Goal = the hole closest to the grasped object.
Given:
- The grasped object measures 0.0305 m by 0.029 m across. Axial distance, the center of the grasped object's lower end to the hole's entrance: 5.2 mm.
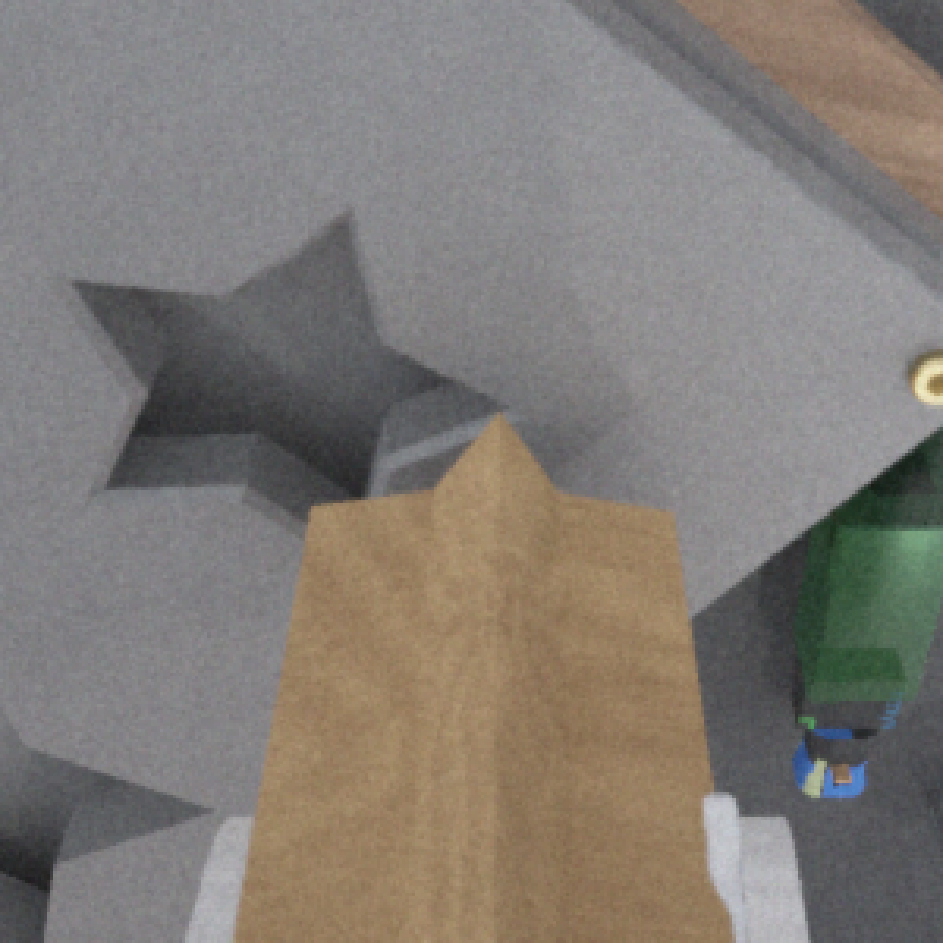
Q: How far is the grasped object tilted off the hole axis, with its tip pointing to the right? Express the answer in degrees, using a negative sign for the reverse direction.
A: -1
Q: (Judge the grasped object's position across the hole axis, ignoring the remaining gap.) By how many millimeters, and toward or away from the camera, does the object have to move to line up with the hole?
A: 7.5 mm toward the camera.
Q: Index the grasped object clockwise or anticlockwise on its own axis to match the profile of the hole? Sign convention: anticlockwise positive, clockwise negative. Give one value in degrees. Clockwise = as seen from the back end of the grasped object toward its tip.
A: -18
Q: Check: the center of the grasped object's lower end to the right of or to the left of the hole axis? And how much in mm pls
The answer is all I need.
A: 20.1 mm right
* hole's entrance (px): (276, 406)
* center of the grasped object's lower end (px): (493, 539)
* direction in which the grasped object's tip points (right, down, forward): [-0.05, -0.53, 0.84]
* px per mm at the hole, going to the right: 11.9
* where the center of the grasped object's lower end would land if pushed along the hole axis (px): (494, 495)
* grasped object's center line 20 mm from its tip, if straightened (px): (484, 747)
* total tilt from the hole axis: 1 degree
